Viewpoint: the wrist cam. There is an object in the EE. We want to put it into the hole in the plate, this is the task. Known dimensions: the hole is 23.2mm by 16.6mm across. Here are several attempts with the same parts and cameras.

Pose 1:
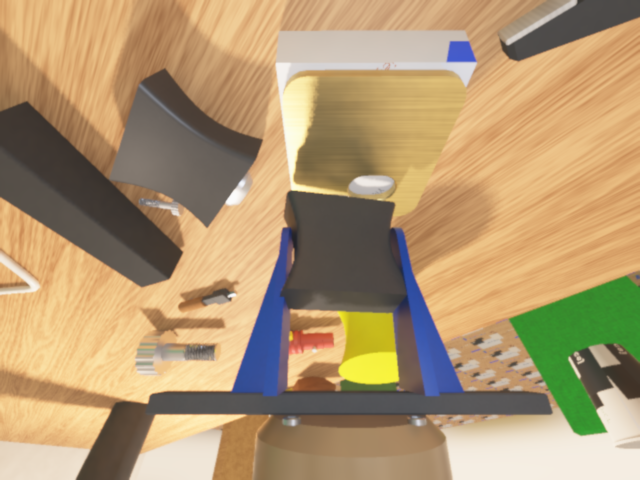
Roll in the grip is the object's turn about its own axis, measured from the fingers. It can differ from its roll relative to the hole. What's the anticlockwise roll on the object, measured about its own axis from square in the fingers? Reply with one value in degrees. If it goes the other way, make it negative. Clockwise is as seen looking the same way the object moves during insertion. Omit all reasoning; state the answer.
-11.3
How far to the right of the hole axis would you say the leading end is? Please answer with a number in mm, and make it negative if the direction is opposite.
-17.2
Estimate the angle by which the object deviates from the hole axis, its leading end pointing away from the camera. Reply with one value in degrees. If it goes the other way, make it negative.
-1.4
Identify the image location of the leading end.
(337, 201)
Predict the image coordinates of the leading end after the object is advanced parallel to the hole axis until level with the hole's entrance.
(336, 191)
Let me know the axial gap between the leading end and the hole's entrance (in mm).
6.9 mm

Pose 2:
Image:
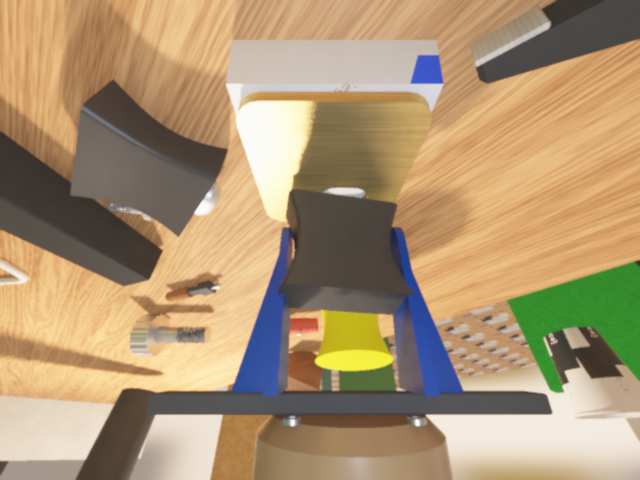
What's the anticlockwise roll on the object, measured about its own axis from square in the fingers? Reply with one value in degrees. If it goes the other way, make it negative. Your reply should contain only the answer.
-10.8
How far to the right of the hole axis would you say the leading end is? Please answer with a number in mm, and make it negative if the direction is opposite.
-1.8
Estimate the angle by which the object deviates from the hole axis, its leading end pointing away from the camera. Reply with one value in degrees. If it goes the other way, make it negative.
8.6
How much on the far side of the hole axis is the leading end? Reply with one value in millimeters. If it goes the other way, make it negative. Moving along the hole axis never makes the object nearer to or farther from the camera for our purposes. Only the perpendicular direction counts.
0.6
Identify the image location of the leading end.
(339, 202)
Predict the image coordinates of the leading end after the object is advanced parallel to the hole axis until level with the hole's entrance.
(339, 200)
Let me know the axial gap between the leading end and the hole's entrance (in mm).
1.2 mm

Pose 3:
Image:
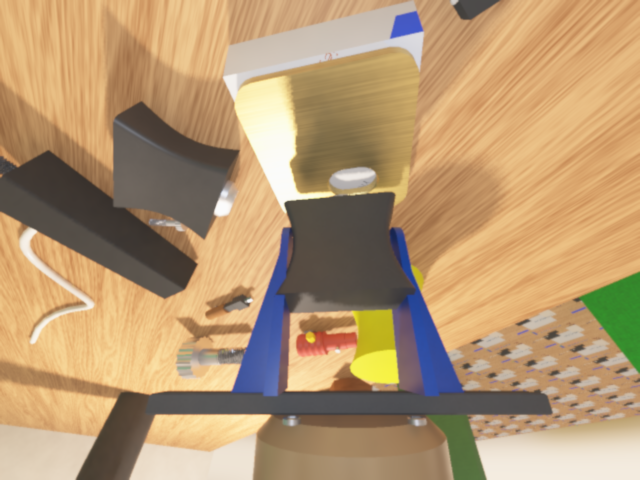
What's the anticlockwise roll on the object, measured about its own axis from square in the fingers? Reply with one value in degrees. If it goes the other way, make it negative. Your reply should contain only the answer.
7.0
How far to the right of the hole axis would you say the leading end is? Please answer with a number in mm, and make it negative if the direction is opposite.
-7.4
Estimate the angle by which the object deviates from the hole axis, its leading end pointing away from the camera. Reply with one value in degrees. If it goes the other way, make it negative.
-0.4
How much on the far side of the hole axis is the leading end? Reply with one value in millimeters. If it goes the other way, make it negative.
4.8
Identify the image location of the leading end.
(338, 202)
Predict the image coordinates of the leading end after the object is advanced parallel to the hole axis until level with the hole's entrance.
(338, 191)
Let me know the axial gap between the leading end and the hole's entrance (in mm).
7.2 mm

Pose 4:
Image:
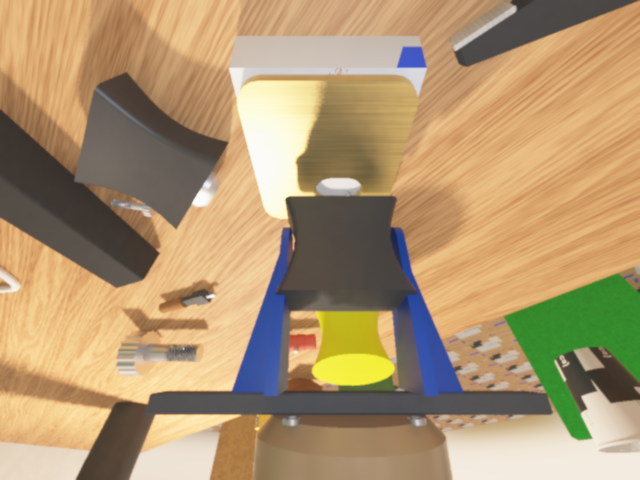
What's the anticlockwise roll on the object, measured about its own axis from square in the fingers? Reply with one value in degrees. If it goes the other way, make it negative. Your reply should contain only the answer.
0.0
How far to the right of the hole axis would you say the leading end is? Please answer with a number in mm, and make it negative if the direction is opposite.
0.0
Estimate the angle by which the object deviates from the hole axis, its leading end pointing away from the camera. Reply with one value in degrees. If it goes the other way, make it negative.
0.0
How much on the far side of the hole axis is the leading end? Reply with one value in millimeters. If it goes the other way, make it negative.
0.0
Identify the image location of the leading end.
(339, 202)
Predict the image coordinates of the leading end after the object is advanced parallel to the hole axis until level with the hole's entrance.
(338, 191)
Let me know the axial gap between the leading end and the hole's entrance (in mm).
6.9 mm

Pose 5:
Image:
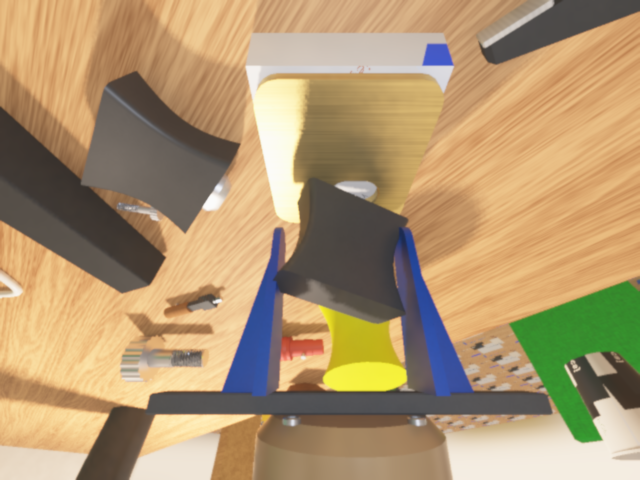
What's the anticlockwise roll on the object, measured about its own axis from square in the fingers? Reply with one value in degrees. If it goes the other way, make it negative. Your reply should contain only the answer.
-21.0
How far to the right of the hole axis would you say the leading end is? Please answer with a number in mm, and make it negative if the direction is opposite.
-0.5
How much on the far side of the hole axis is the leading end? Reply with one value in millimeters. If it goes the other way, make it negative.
2.2
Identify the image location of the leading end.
(353, 202)
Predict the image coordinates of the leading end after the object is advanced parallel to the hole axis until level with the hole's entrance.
(352, 198)
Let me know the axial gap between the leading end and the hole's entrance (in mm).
2.6 mm

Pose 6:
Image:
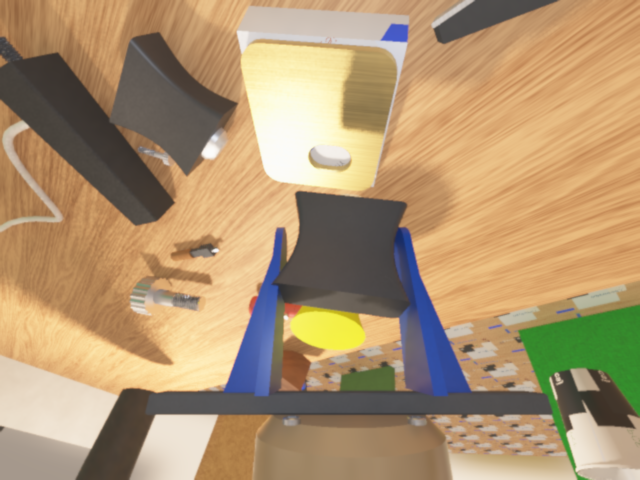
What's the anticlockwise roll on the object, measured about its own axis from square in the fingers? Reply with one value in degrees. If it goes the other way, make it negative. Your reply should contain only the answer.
0.7
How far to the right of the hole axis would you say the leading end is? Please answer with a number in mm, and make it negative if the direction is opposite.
14.2
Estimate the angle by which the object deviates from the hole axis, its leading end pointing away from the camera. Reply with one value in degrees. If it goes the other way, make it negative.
-1.7
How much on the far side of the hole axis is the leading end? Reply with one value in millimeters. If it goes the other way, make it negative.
-1.3
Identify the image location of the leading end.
(349, 201)
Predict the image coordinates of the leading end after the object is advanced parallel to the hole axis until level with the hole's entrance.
(355, 161)
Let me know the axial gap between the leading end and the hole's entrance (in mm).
29.0 mm

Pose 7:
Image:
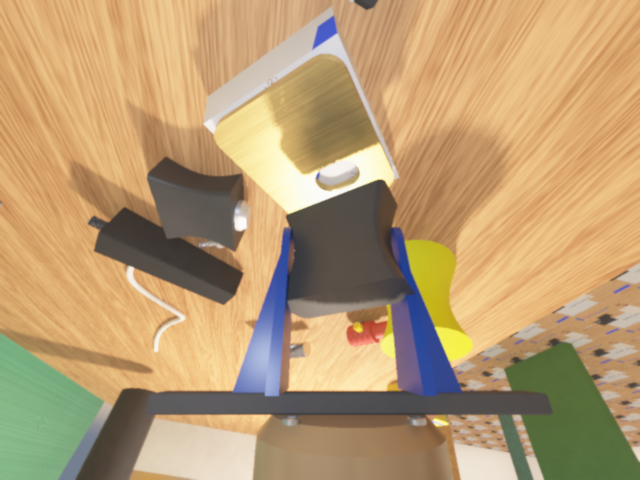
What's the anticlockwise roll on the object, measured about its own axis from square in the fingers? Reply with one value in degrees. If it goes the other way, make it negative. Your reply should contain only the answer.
29.9
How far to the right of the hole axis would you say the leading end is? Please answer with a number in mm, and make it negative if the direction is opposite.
0.4
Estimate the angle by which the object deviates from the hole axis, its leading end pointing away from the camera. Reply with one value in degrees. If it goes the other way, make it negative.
0.0
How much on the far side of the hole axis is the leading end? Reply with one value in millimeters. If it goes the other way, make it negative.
-0.2
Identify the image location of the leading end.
(339, 202)
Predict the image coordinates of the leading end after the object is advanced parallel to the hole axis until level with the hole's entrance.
(338, 177)
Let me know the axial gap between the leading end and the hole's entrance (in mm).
17.6 mm
